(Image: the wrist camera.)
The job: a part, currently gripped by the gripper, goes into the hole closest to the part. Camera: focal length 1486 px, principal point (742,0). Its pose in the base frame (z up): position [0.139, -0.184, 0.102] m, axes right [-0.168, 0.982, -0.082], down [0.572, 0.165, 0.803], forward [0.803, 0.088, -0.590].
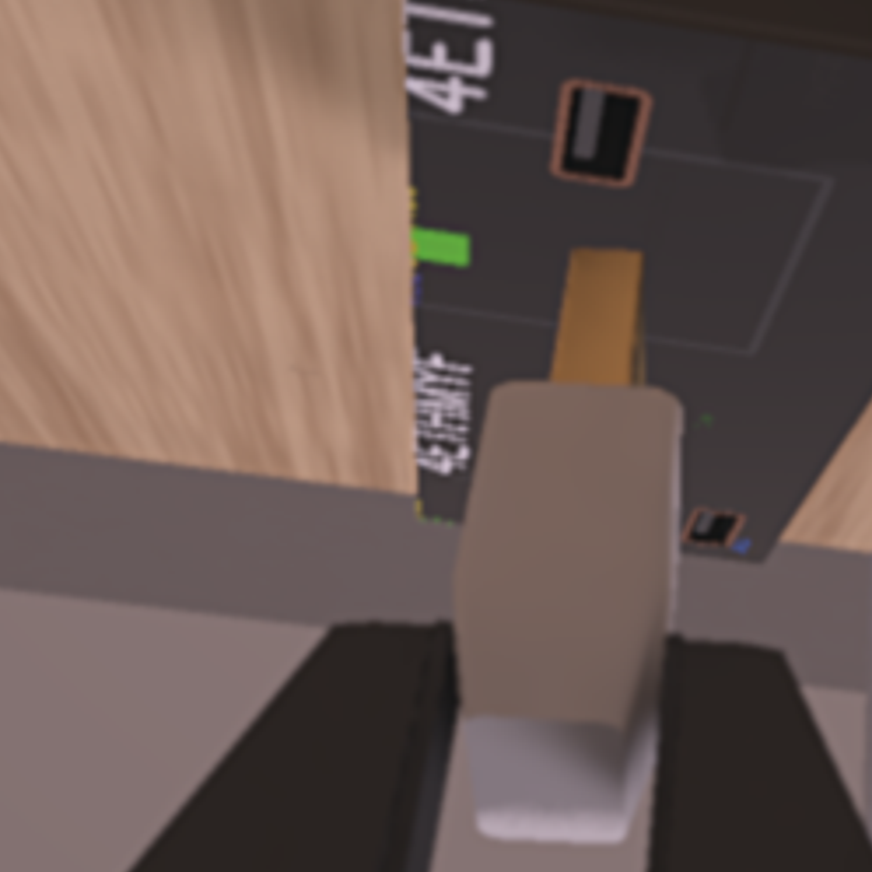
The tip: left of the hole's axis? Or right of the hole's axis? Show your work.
Tip at (610,313), hole at (599,135)
Gap along the axis ≈ 14.3 mm
Pushed straight in, it lands at (637,123)
Its miss has a component of 36.1 px right
Scale that way ≈ 14.21 px/mm
Offset = 36.1 / 14.21 = 2.5 mm
Answer: Right
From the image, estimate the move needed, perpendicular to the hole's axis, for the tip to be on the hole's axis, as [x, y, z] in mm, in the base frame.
[2.5, -2.5, 0.0]
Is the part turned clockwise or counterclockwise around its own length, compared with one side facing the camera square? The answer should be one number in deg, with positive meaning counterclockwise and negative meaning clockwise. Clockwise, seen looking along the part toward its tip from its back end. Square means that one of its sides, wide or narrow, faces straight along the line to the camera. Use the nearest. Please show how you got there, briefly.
Across its tip, its midline runs from (575,311) to (645,314)
Square to the camera, that would run from (575,308) to (645,317)
So it's rolled about 6° counterclockwise
Answer: 6
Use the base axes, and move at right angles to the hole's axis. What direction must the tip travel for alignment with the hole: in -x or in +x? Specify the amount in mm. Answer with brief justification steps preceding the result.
Move right ≈ -2.5 mm, along [-0.02, 1.00, 0.00]
Move away from the camera ≈ 2.5 mm, along [1.00, 0.02, 0.00]
x: -2.5 × -0.02 + 2.5 × 1.0 = 2.6 mm
Answer: +x, 2.6 mm
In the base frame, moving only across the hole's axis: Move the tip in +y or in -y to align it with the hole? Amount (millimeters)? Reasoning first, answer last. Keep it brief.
Move right ≈ -2.5 mm, along [-0.02, 1.00, 0.00]
Move away from the camera ≈ 2.5 mm, along [1.00, 0.02, 0.00]
y: -2.5 × 1.0 + 2.5 × 0.02 = -2.4 mm
Answer: -y, 2.4 mm
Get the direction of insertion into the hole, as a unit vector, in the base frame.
[0.00, 0.00, -1.00]
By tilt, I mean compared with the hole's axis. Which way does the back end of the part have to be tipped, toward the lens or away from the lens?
Away from the lens
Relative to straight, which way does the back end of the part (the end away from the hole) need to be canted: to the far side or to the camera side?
Far side
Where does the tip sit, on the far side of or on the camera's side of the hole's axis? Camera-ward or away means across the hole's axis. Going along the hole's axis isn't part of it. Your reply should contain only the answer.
Camera's side
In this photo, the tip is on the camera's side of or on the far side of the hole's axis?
Camera's side
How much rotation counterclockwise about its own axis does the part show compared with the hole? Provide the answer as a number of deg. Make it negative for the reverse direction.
8
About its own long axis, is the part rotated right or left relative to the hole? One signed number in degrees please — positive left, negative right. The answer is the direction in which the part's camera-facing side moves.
8
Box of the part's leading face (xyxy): [572, 245, 645, 375]
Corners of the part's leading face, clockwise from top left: (572,245), (645,249), (645,375), (577,372)
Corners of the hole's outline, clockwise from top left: (571,83), (644,95), (625,182), (558,172)
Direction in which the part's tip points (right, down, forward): [0.03, -0.60, 0.80]
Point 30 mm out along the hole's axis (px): (529,569)
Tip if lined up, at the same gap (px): (569,322)
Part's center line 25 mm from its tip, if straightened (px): (548,739)
